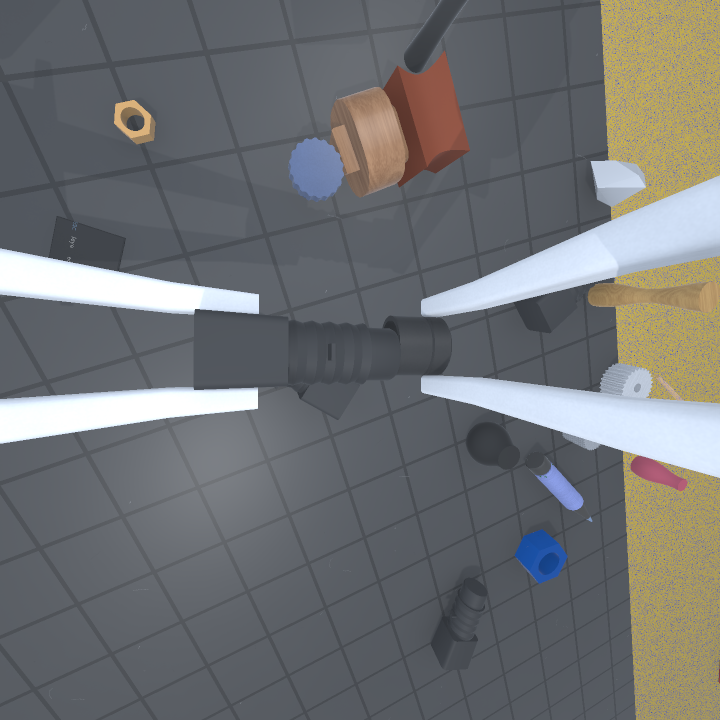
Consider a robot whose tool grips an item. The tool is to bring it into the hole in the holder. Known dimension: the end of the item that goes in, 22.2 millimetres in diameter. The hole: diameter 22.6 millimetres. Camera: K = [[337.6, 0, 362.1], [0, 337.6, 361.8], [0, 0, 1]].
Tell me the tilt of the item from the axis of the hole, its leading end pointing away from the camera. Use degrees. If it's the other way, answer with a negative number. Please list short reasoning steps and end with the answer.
If it were straight, the item would be seen about 70° from end-on
It's seen about 65° from end-on
Its rear end leans 70 - 65 = 5° toward the camera, so its leading end points away from the camera
=> 5

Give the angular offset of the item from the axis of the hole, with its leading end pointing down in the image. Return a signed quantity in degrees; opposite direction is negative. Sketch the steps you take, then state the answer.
Leading end at (389, 354)
50 mm back along its center line: (269, 352)
If it were straight, that would be at (269, 353)
The difference has a component of 1.8 px up in the image
At about 2.6 px/mm, that's 1.8 / 2.6 = 0.7 mm
Its rear end leans asin(0.7 / 50) = 1° that way, so its leading end points down in the image
=> 1
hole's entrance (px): (389, 345)
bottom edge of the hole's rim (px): (388, 371)
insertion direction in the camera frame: [0.97, 0.00, 0.26]
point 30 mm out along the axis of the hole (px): (321, 344)
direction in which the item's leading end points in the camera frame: [0.94, 0.01, 0.34]
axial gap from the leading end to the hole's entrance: 1.0 mm
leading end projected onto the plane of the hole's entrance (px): (392, 354)
